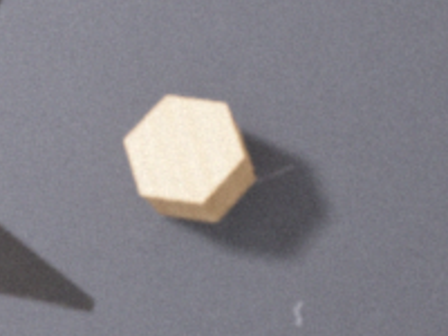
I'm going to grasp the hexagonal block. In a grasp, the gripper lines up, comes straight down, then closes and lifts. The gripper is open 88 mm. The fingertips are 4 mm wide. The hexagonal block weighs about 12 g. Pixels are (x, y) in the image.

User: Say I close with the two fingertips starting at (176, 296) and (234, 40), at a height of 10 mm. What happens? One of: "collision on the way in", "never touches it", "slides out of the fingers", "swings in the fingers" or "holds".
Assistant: holds
